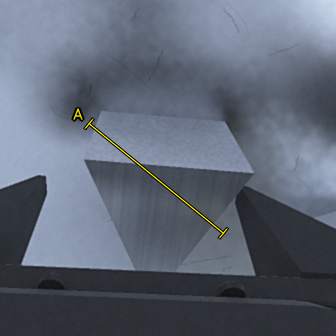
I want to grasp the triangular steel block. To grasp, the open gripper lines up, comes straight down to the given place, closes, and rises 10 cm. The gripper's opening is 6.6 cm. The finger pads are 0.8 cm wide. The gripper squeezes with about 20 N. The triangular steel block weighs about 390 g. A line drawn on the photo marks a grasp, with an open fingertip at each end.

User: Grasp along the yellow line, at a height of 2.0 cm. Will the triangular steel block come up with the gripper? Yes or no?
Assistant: Yes
